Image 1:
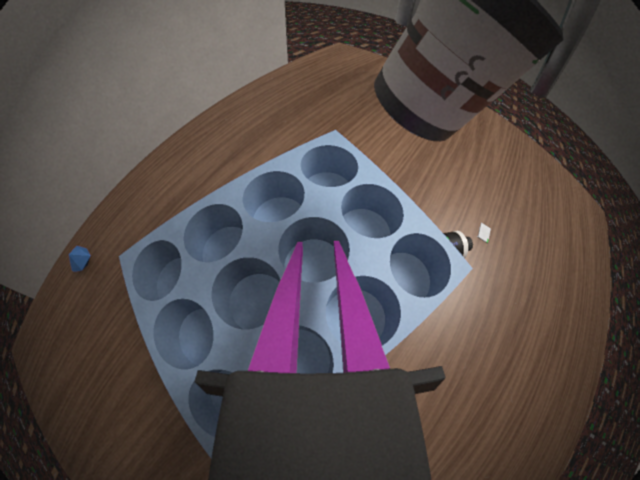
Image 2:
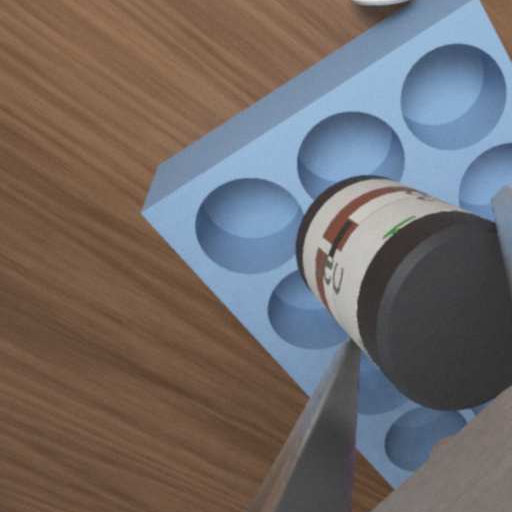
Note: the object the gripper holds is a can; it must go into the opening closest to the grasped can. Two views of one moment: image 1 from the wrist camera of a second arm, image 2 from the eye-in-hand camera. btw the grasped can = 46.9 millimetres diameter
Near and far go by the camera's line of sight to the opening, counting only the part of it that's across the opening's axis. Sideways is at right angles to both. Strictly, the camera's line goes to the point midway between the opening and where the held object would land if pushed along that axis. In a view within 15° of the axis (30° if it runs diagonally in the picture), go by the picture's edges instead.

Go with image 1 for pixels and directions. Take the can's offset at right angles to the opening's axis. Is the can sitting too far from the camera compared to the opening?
Yes

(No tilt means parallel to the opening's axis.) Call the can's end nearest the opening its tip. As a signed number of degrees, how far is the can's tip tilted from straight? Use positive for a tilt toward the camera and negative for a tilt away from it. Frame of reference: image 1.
-5°

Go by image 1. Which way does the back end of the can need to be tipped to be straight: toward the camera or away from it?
The back end needs to be tipped away from the camera.

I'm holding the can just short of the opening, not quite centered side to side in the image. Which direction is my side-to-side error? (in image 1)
Rightward.

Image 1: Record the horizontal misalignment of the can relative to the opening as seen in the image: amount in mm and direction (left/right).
2 mm right

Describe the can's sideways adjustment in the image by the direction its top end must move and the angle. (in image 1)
Left, 17°
